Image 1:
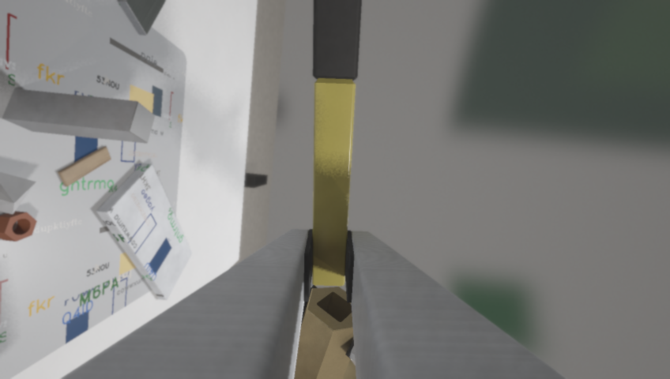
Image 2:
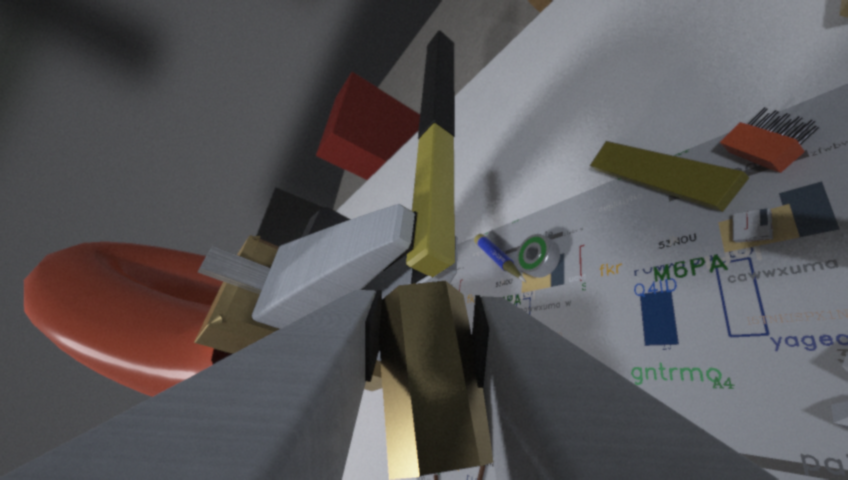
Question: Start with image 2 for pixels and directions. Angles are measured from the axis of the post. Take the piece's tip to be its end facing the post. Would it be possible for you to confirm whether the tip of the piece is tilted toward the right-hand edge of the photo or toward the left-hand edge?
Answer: It is tilted toward the left-hand edge.
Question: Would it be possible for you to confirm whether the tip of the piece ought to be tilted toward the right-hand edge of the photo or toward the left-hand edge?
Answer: It ought to be tilted toward the right-hand edge.
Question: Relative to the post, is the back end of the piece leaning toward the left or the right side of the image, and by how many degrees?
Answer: Toward the right side, 11 degrees
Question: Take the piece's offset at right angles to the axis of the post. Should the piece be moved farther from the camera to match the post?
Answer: Yes
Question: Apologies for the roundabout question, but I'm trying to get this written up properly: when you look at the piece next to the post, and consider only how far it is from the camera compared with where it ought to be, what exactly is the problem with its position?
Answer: It's too close to the camera
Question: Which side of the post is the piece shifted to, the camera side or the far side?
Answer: The camera side, 2.7 mm.
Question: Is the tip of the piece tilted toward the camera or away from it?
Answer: toward
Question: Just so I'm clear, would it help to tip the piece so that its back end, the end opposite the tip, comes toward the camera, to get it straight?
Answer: Yes
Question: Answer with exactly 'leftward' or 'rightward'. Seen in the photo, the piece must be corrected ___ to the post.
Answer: rightward
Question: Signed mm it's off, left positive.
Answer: 2.7 mm
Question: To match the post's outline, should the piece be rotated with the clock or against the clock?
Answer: with
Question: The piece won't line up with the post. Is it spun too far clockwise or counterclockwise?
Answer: It's spun 35° too far counterclockwise.
